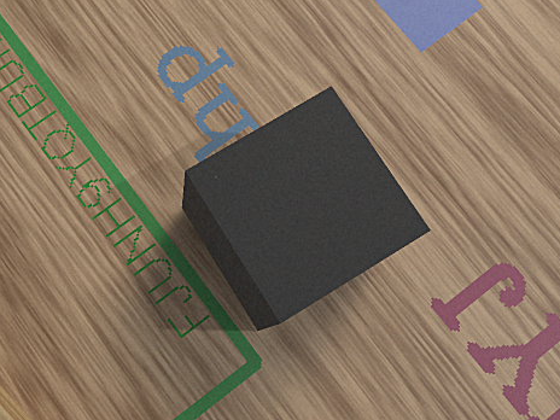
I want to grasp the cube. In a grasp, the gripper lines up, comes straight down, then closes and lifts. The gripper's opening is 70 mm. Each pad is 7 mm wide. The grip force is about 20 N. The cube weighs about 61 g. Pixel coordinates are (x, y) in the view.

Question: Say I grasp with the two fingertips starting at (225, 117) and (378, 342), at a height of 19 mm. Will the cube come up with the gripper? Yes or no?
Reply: Yes
